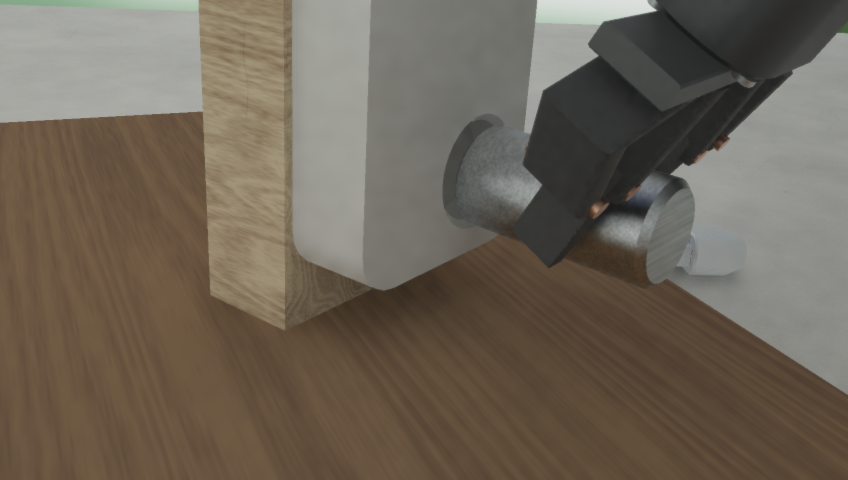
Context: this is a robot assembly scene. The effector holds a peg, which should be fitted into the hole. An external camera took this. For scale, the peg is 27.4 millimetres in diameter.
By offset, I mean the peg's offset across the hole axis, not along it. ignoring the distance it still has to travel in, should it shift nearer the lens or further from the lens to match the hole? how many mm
nearer the lens, 1 mm
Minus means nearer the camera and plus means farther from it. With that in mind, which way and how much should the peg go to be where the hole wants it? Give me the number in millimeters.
-1 mm
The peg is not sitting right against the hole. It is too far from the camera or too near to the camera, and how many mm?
Too far from the camera, by 1 mm.
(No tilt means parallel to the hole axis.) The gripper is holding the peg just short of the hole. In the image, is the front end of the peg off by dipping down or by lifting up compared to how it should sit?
up
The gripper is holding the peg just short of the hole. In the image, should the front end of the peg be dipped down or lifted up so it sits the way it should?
down
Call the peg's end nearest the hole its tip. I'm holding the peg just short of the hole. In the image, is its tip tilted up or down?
Up
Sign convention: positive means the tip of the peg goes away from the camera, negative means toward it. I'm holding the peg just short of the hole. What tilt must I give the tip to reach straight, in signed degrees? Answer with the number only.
-2
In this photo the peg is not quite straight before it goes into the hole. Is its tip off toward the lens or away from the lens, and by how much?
Away from the lens, 2°
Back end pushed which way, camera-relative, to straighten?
Away from the camera.
